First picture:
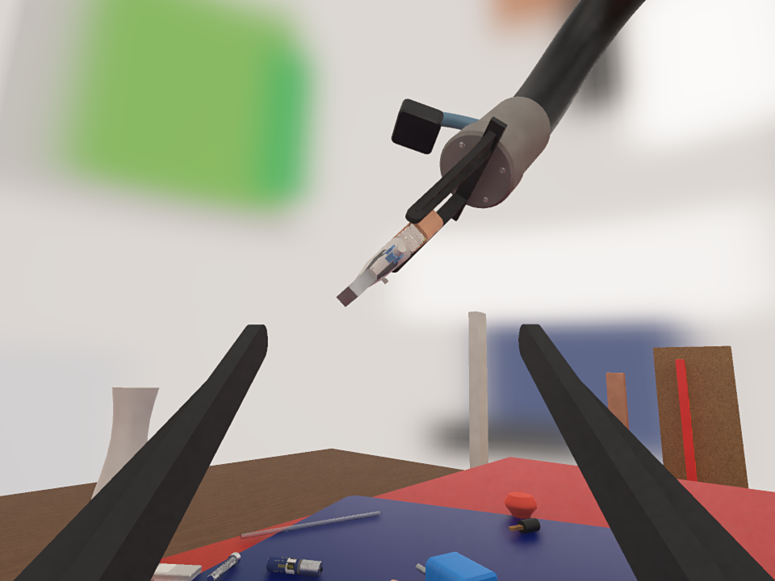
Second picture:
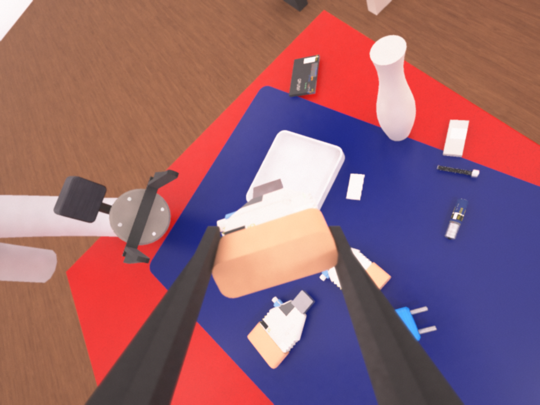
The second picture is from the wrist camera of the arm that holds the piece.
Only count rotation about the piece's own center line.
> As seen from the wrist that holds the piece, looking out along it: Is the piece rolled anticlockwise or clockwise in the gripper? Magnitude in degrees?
19 degrees anticlockwise
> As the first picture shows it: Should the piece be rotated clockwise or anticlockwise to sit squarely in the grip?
Anticlockwise
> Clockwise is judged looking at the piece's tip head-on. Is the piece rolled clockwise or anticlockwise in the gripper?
Clockwise
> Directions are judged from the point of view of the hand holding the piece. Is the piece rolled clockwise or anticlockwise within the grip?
Anticlockwise
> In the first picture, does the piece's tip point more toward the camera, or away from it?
Toward
